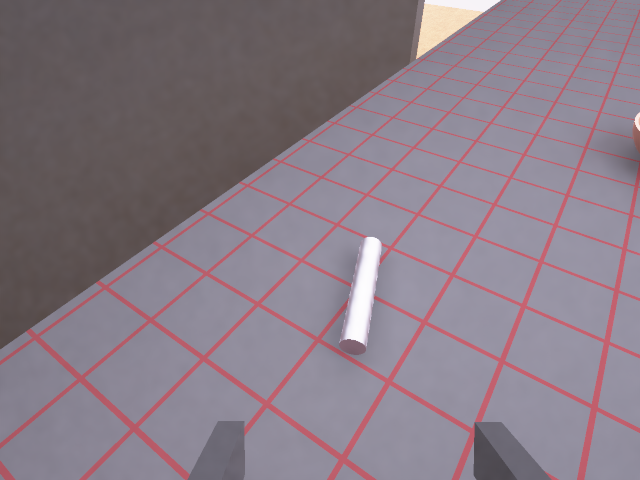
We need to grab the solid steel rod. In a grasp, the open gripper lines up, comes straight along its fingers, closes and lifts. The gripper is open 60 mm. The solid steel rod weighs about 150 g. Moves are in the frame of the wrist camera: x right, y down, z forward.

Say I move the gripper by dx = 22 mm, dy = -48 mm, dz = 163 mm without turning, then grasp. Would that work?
No.

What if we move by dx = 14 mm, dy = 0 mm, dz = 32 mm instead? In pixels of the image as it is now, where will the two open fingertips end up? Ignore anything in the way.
(303, 397) and (477, 397)

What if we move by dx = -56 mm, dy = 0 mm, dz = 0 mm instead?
(33, 445) and (259, 446)

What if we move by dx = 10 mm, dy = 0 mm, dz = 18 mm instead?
(288, 415) and (481, 415)

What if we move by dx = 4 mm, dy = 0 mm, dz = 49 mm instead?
(279, 380) and (434, 381)
